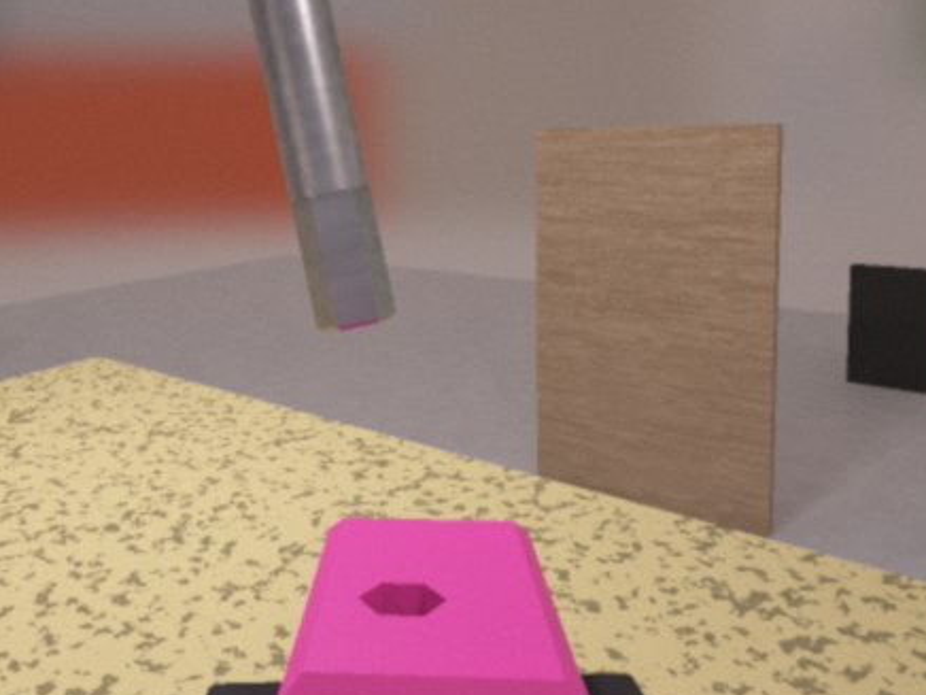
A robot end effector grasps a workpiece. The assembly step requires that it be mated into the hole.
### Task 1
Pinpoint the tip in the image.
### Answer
(357,324)
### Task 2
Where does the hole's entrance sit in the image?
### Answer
(402,598)
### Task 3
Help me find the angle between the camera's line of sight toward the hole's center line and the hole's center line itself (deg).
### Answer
67.2
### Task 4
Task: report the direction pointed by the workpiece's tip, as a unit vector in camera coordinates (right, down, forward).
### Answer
[0.21, 0.98, -0.03]
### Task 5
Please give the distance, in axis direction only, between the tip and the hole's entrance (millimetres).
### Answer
22
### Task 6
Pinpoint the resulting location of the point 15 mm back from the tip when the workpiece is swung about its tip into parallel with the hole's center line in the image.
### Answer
(354,125)
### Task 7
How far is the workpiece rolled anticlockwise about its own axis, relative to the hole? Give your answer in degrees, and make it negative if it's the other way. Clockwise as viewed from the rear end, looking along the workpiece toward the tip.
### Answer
+6.8
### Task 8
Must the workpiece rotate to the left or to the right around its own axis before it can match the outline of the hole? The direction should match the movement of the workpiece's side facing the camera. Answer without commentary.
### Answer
Left
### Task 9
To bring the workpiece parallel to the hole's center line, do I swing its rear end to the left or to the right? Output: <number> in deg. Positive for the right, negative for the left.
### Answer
+11.1
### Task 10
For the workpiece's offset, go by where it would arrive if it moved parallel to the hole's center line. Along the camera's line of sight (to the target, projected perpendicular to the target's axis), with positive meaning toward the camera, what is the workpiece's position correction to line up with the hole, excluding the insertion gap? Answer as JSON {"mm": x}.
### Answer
{"mm": -4}
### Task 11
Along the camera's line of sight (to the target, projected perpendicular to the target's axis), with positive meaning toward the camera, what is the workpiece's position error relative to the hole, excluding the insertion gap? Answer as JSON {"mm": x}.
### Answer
{"mm": 4}
